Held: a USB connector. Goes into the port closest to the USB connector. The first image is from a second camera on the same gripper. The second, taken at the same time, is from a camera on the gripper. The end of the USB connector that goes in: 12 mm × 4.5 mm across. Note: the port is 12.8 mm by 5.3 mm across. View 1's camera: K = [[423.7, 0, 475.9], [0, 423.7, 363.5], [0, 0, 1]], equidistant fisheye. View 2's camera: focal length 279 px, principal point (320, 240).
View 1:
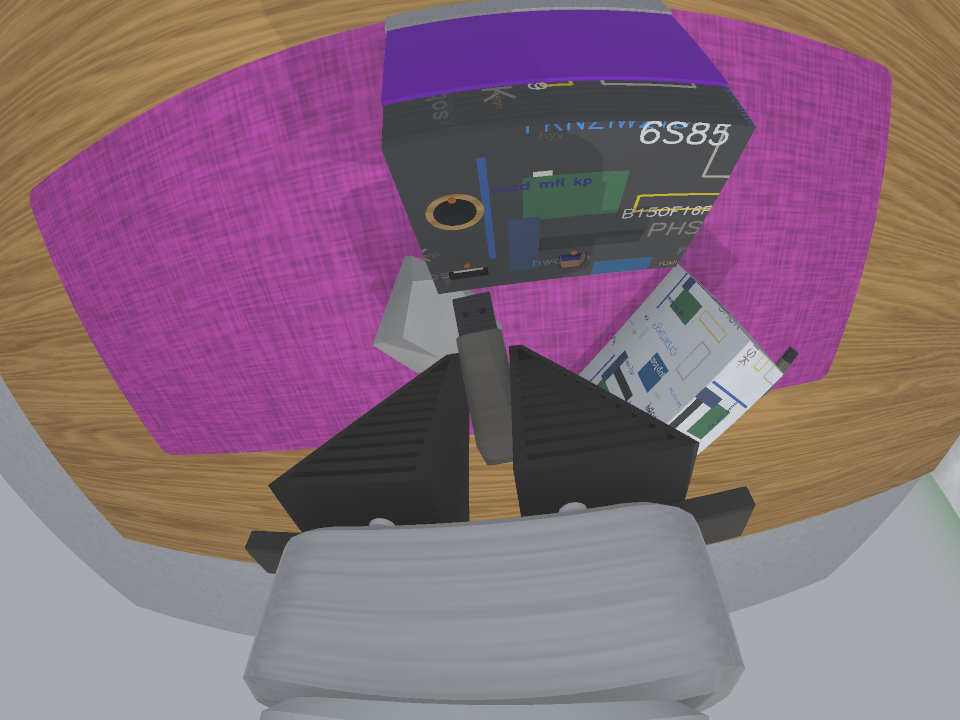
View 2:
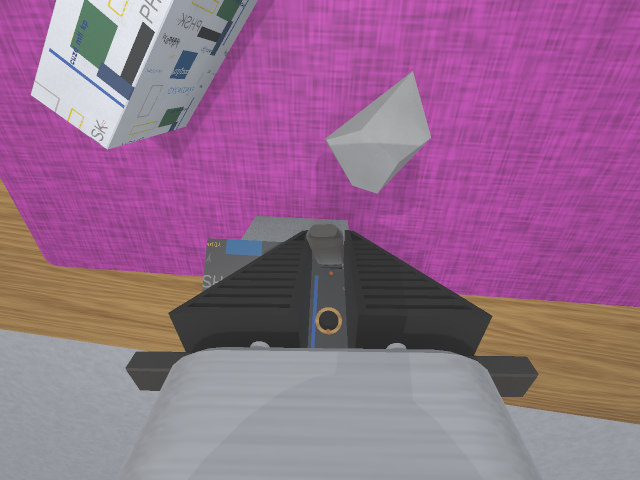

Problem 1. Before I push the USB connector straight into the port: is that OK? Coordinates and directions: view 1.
No. Tilt the USB connector's back end 4.5 deg left and 11.9 deg closer to the camera, pivoting on its tip. Twist it 3.0 deg clockwise, as seen from its back end. Then guide it straight in.
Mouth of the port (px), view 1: (468, 273)
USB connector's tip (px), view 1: (471, 296)
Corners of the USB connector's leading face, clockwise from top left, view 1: (451, 299), (489, 291), (490, 294), (454, 302)
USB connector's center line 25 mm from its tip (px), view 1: (486, 374)
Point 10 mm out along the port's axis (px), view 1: (472, 300)
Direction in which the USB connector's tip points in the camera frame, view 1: [-0.19, -0.98, 0.10]
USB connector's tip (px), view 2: (331, 263)
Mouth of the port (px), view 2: (331, 263)
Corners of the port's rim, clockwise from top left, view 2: (321, 258), (342, 259), (342, 268), (320, 267)
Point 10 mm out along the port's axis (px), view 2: (331, 263)
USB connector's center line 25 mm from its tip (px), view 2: (328, 250)
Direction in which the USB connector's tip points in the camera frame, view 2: [0.10, 0.32, 0.94]
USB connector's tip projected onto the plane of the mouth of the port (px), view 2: (331, 263)
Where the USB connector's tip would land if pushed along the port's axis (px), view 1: (468, 273)
